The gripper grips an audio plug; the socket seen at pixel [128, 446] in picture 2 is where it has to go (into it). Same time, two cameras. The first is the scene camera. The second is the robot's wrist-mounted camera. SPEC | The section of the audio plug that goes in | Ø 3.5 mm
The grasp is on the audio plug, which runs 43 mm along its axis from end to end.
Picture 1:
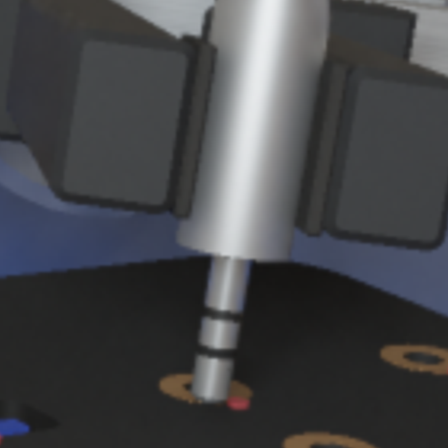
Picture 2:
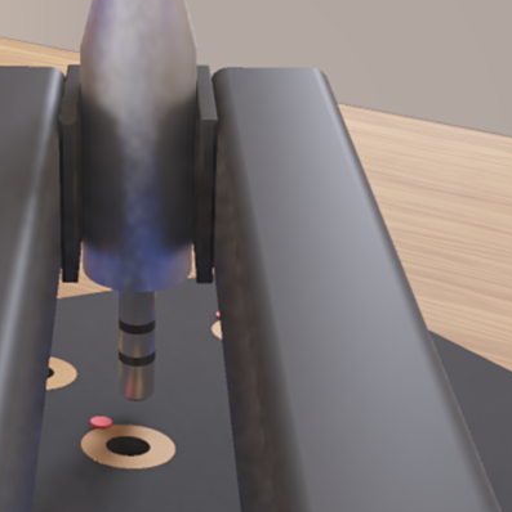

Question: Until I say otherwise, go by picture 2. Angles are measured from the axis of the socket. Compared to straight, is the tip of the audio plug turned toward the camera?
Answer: No

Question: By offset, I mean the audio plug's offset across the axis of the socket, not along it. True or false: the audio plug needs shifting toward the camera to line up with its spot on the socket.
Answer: True

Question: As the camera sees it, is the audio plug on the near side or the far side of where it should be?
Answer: the far side

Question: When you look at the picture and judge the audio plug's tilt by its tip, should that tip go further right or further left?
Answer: The tip should go further left.
